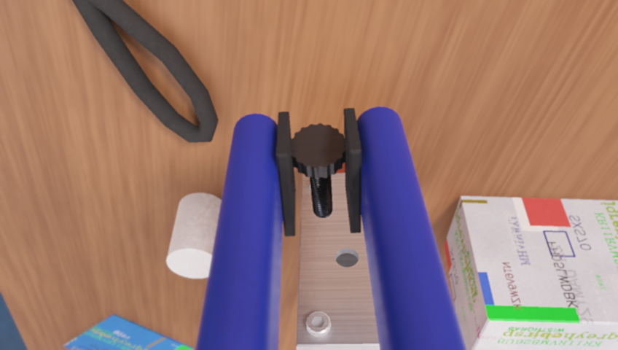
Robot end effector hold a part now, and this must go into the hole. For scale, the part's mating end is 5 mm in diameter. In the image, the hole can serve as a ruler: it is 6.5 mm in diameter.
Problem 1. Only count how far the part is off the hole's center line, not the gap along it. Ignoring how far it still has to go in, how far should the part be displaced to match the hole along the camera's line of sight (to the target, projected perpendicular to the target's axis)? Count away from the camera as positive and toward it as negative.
+1.2 mm

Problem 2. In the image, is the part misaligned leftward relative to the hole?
Yes

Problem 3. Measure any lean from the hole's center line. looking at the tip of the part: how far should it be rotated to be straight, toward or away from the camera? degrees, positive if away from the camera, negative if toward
-7°

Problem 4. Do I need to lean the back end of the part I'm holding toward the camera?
No.

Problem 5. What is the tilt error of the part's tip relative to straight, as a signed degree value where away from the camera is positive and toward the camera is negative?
+7°
